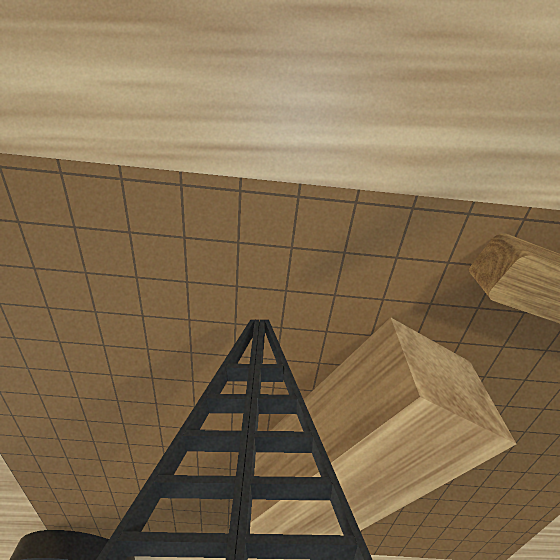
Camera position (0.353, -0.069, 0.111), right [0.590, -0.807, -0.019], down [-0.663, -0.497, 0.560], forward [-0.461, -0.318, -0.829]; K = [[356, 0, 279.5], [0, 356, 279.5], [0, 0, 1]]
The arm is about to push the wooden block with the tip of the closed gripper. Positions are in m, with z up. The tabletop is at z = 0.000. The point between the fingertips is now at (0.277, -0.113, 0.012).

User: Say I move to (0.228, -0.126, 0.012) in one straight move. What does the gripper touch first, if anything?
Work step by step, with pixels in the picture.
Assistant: Path of the gripper's tip: (260, 325) to (222, 406)
Height above the table: 0.012 m to 0.012 m
Nothing is in the way.
Answer: Nothing
